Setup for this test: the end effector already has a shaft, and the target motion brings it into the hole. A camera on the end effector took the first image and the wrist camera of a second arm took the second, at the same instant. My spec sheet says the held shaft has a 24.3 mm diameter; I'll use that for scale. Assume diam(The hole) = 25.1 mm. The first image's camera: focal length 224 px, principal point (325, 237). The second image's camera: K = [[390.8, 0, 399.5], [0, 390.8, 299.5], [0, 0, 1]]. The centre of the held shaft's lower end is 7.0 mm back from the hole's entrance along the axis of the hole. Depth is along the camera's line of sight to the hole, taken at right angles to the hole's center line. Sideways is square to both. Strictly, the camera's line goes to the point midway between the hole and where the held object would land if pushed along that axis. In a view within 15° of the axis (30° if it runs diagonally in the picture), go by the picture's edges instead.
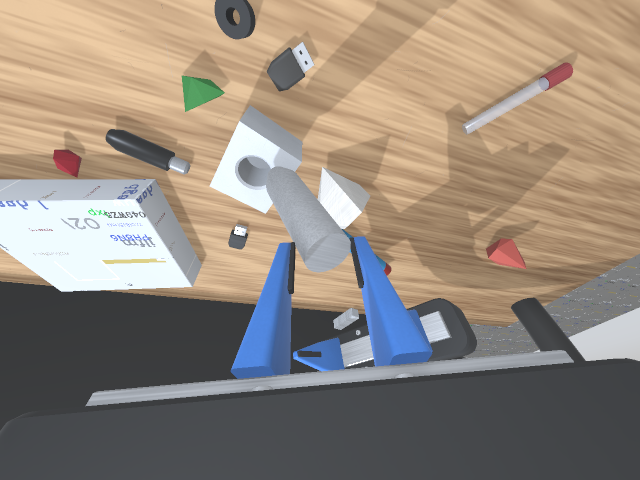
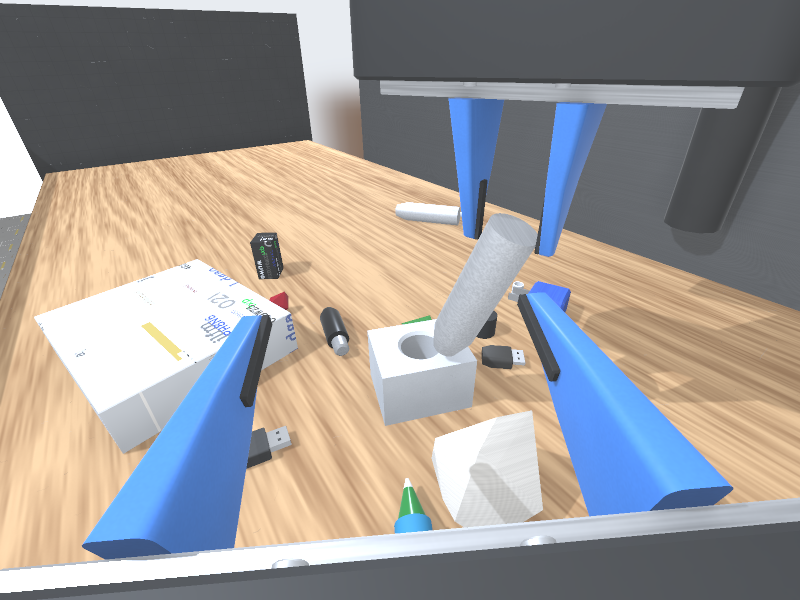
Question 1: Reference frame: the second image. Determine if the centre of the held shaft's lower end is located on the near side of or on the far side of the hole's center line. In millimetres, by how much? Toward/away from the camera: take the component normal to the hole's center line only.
near side, 9.4 mm
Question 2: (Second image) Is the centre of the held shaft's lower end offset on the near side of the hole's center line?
yes
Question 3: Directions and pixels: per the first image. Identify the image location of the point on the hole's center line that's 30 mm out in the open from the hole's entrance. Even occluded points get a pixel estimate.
(247, 195)
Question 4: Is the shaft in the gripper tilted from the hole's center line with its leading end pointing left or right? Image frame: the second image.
left
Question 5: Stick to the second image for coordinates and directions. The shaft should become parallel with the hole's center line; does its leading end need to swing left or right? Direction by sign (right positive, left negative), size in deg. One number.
18
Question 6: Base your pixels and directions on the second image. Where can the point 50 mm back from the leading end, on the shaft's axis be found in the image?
(480, 287)
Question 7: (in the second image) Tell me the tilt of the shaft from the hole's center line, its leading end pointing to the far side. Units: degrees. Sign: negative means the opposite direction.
11
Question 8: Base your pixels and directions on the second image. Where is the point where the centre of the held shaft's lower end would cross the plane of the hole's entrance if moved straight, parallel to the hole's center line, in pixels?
(444, 355)
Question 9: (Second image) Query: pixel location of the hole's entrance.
(420, 344)
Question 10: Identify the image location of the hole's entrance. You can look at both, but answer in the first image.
(254, 173)
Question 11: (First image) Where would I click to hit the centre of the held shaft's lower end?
(277, 176)
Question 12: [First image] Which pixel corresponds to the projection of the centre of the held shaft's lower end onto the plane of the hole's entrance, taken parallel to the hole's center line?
(278, 171)
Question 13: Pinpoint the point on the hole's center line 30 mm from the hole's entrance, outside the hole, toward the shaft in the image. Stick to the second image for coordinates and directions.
(420, 304)
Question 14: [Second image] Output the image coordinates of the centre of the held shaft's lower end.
(445, 346)
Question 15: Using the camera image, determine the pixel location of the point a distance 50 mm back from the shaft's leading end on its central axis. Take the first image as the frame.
(301, 212)
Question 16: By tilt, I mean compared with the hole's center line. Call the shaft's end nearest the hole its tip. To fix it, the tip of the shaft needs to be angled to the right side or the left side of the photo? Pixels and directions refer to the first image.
It needs to be angled to the right side.
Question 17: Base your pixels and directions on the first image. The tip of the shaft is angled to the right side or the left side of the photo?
It is angled to the left side.
